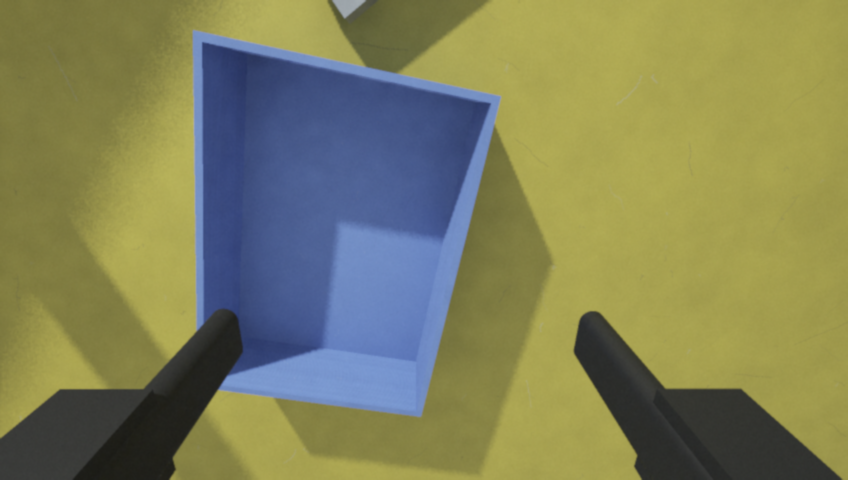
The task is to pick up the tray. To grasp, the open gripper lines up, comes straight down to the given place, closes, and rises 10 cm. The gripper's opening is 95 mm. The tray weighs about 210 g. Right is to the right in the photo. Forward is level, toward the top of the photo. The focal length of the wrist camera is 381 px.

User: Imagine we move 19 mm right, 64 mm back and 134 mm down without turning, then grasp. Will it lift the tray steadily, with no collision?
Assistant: Yes.

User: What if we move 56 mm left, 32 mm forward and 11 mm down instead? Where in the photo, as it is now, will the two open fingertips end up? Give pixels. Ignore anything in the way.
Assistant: (37, 214) and (381, 218)

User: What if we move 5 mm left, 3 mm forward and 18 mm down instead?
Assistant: (249, 293) and (541, 295)
